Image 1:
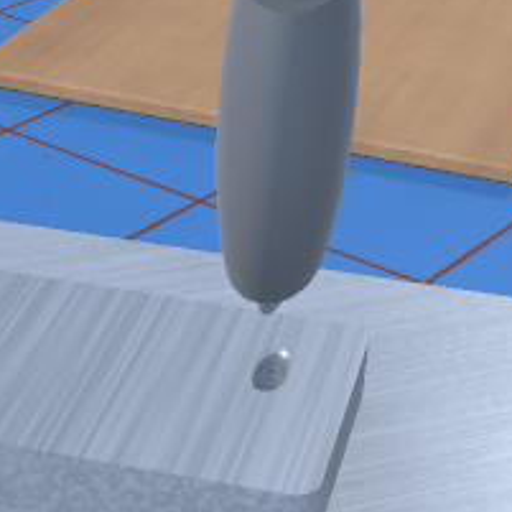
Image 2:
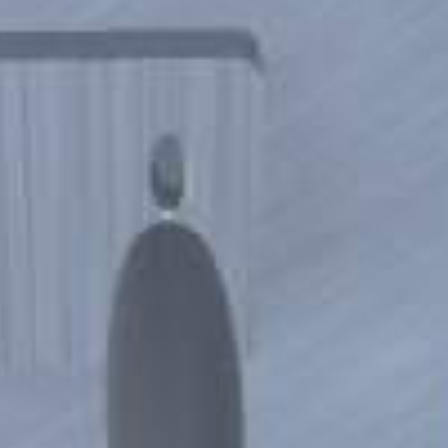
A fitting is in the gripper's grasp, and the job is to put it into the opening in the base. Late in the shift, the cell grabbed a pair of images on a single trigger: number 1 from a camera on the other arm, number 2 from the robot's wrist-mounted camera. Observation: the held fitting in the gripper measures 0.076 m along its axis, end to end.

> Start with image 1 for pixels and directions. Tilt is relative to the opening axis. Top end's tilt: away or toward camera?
toward
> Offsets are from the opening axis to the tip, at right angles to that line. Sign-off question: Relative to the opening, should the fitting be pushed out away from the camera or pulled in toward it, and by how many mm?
Out away from the camera, 3 mm
